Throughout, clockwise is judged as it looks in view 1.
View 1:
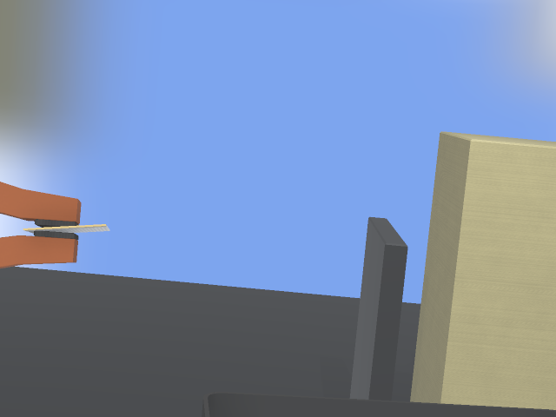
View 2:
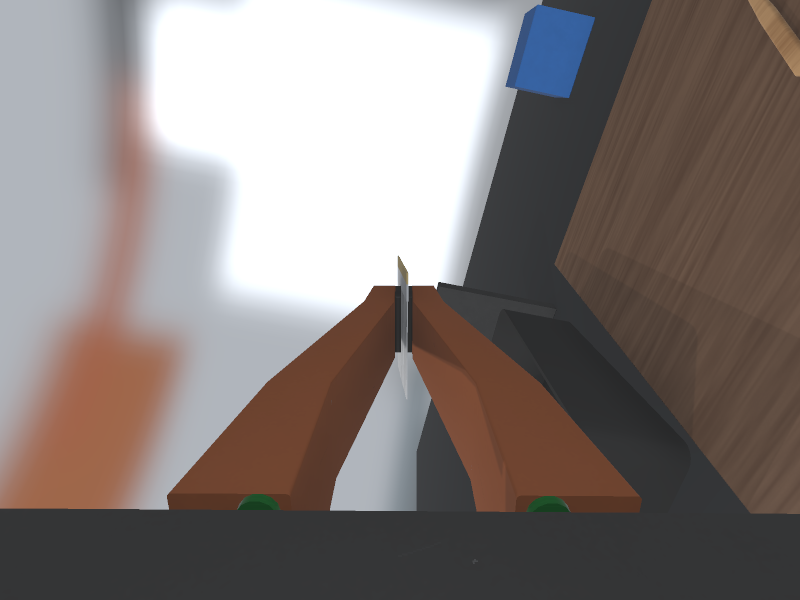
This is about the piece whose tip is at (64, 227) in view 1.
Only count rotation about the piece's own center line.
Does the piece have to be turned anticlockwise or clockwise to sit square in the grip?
clockwise
